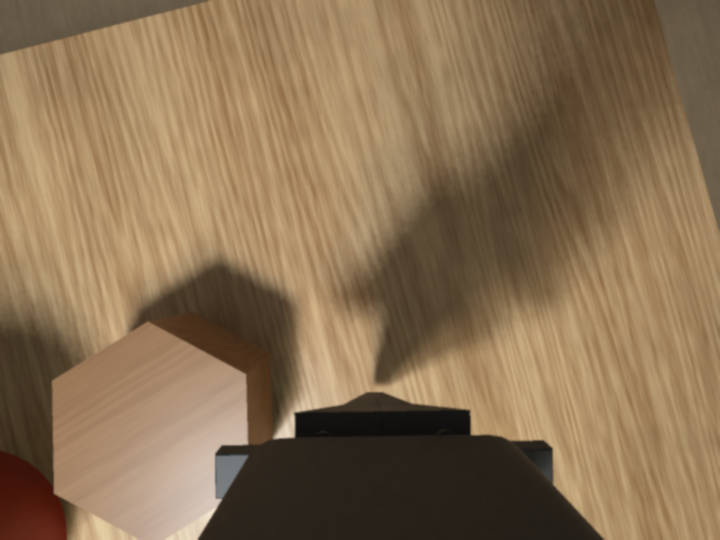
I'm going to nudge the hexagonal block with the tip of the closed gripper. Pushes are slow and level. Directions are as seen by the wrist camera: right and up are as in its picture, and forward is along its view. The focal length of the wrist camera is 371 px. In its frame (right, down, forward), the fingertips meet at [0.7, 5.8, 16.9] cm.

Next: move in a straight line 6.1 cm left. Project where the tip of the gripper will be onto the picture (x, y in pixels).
[239, 396]

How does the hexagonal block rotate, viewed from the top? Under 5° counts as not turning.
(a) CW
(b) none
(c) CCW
b

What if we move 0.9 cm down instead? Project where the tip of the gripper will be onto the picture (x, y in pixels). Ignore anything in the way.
[374, 415]

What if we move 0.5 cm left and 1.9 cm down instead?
[364, 437]

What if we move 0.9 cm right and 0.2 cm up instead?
[394, 391]

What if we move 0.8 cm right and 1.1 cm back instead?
[393, 405]
